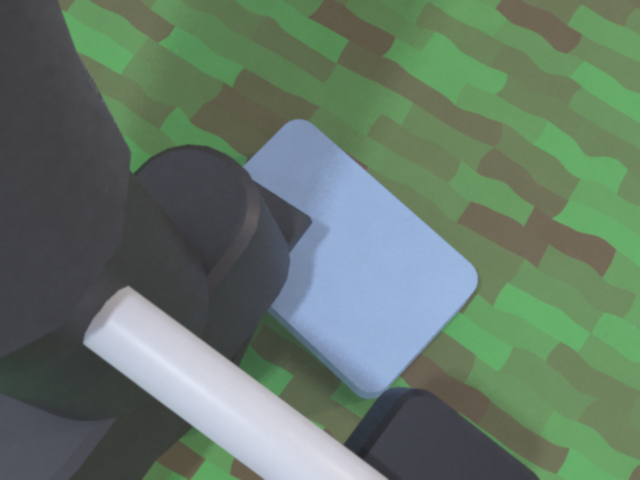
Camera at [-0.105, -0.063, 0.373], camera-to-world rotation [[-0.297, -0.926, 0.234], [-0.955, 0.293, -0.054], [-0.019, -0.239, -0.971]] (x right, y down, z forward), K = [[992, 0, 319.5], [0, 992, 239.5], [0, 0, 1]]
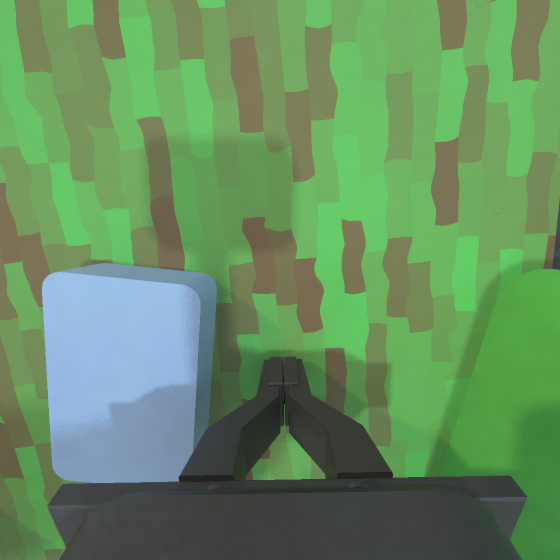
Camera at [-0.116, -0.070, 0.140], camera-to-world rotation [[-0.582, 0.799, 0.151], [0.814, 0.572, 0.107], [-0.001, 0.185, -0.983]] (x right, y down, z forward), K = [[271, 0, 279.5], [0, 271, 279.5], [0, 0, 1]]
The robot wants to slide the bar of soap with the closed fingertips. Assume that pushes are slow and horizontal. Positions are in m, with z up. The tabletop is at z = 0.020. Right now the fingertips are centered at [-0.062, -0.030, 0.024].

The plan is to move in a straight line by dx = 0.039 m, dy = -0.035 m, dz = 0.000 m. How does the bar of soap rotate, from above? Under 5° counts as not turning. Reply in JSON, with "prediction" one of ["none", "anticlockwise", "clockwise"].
{"prediction": "clockwise"}

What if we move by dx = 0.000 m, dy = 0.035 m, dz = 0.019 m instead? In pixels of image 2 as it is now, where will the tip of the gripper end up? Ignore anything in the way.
[353, 448]
